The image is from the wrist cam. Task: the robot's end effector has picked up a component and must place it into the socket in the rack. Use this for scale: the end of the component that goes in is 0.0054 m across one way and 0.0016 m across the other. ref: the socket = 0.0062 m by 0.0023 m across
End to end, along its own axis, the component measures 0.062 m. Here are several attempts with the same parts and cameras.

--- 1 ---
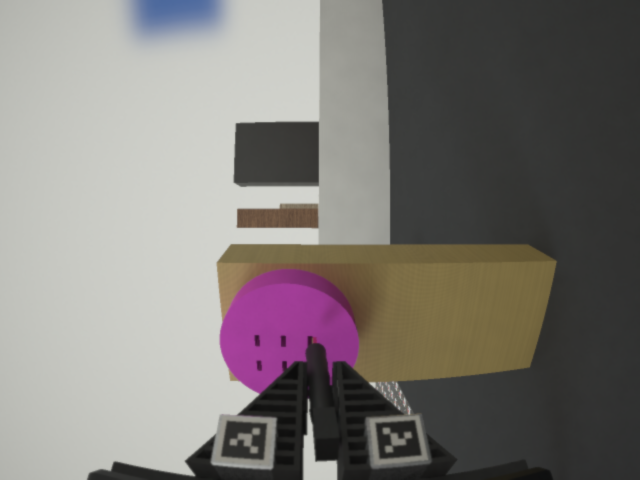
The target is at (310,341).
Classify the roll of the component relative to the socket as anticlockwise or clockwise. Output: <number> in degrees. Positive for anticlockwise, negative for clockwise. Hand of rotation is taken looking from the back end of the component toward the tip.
0
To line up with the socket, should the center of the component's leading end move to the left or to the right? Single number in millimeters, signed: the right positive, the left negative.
-1.9
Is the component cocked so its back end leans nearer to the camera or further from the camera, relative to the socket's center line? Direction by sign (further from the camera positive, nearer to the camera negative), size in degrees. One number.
0
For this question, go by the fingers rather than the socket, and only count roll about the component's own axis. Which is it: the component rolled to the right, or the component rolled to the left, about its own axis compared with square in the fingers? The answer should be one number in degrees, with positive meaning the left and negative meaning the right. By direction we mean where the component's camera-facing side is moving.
0
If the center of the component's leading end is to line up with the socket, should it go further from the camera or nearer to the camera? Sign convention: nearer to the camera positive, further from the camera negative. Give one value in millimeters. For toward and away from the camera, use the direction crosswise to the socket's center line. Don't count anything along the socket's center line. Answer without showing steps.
-4.1
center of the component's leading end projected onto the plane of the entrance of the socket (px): (314,334)
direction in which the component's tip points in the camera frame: [-0.07, -0.27, 0.96]
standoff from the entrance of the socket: 6.7 mm

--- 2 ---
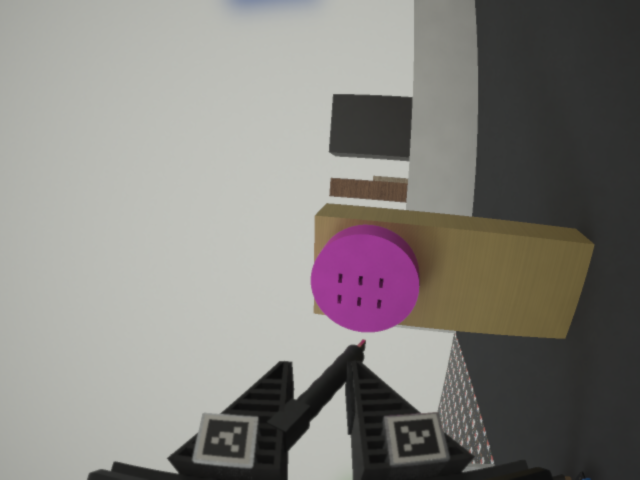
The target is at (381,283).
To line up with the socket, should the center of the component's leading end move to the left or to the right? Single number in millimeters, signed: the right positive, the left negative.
1.2
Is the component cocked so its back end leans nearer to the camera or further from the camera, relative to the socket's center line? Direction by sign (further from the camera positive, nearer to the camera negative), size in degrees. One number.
-1
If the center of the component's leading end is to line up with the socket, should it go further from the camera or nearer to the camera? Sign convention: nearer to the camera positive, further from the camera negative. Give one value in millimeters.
-1.2
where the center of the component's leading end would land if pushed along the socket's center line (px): (379,280)
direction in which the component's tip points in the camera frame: [0.51, -0.25, 0.82]
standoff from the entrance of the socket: 62.1 mm

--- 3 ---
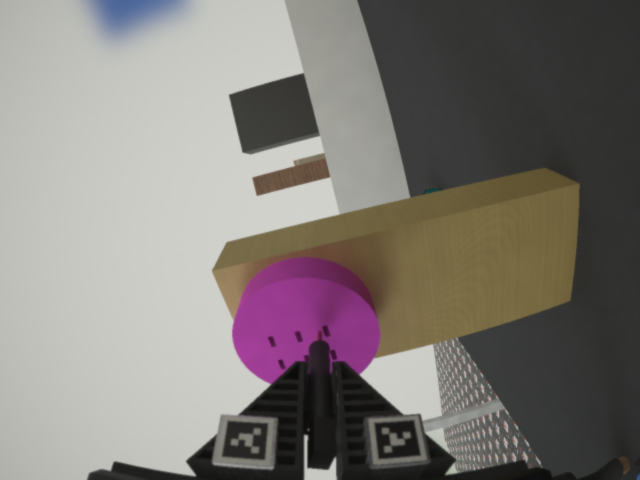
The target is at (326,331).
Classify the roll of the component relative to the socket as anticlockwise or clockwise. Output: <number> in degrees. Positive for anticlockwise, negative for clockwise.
-27
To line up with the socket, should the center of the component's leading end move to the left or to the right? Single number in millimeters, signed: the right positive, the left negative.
3.2
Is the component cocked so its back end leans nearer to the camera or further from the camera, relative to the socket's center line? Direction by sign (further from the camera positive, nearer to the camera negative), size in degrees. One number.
0
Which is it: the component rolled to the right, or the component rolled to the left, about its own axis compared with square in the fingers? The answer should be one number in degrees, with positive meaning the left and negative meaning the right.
-12
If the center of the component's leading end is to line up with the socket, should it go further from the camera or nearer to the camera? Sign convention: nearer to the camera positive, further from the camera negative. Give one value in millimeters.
2.2
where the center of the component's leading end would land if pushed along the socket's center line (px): (318,335)
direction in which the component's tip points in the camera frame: [-0.02, -0.40, 0.91]
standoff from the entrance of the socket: 0.2 mm

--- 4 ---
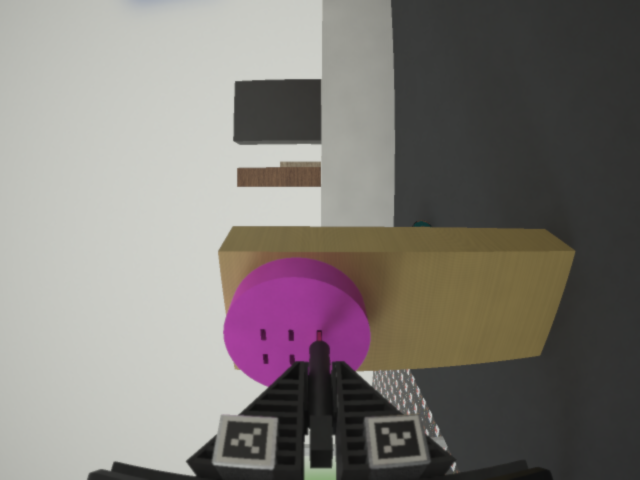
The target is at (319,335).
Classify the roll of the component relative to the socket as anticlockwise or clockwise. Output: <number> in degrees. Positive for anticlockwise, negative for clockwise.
0
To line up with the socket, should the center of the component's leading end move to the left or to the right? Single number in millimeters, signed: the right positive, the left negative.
0.0
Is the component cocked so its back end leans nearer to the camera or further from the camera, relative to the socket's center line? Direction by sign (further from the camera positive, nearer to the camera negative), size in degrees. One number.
0
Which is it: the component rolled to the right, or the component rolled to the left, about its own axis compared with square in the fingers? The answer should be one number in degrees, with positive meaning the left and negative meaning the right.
0
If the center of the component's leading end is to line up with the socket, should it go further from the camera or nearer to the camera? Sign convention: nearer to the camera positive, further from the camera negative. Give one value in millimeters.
0.0
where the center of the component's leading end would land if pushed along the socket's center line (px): (319,335)
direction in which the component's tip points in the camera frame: [-0.01, -0.38, 0.92]
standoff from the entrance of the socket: 0.7 mm

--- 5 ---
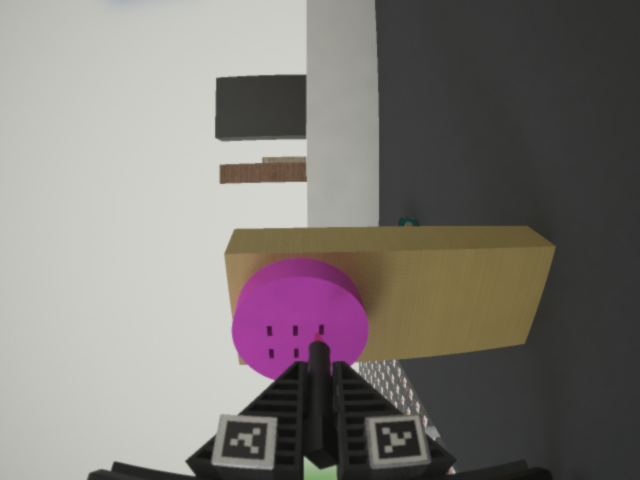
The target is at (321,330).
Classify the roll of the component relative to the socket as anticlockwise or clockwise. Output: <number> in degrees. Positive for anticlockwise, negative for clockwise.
30
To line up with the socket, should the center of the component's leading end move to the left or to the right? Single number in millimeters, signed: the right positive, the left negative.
1.4
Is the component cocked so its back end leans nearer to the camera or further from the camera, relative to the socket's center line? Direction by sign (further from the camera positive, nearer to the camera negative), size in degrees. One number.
-1
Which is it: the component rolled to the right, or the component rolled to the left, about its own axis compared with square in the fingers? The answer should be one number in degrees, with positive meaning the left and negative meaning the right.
30
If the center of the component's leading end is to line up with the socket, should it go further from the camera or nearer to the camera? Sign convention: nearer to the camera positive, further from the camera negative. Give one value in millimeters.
-5.7
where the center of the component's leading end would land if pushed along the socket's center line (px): (317,320)
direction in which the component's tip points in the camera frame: [-0.01, -0.38, 0.92]
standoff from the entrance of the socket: 11.8 mm

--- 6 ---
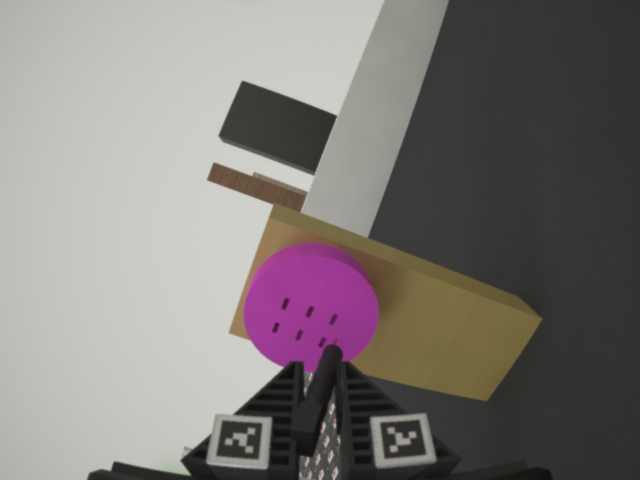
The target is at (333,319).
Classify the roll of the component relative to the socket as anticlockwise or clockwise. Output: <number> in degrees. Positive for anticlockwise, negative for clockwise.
21
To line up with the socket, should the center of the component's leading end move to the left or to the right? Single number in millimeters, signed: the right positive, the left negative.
0.4
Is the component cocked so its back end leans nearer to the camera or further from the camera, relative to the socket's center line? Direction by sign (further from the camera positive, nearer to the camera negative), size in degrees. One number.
-7
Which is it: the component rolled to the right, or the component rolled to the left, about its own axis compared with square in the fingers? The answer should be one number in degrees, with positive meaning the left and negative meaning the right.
0
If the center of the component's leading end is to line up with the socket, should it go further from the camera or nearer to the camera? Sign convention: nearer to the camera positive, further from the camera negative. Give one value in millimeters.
1.4
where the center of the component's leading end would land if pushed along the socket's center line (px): (333,322)
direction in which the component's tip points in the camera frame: [0.20, -0.22, 0.96]
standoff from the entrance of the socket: 18.6 mm

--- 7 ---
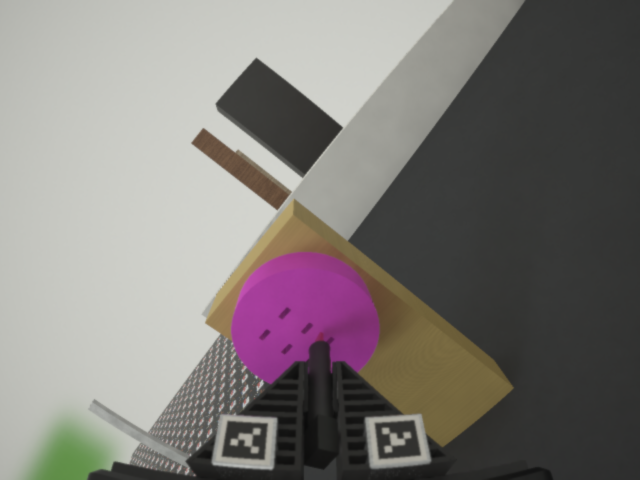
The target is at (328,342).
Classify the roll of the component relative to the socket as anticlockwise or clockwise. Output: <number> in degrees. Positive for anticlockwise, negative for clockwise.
15
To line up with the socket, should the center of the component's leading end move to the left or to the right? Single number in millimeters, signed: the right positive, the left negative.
3.7
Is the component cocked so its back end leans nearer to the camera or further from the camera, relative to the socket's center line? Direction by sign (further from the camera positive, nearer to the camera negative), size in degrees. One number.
3
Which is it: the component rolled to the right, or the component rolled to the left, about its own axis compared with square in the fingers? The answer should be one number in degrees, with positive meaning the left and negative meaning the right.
-25
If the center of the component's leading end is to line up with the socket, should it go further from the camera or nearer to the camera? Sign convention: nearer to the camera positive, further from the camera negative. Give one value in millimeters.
-4.7
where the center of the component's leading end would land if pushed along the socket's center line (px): (319,334)
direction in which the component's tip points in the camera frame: [-0.01, -0.38, 0.92]
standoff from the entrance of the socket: 1.5 mm

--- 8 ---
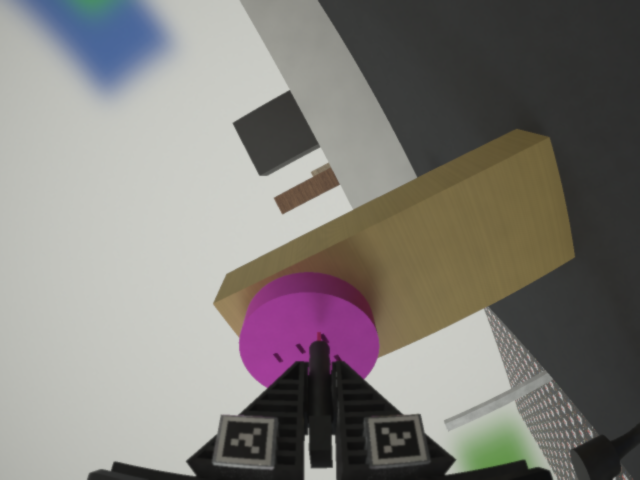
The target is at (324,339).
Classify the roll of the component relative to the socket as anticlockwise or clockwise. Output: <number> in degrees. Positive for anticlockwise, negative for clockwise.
-26
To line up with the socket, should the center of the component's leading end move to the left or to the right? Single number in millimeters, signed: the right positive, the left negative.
2.2
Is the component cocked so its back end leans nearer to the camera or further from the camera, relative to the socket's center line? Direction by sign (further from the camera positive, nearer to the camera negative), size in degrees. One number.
0
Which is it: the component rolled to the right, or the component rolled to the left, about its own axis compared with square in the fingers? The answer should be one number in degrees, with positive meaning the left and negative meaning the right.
3
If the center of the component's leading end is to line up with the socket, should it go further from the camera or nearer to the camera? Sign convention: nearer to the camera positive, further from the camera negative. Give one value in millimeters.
-4.8
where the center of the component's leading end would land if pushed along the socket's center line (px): (319,330)
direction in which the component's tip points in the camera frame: [-0.01, -0.38, 0.92]
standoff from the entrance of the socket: 4.4 mm
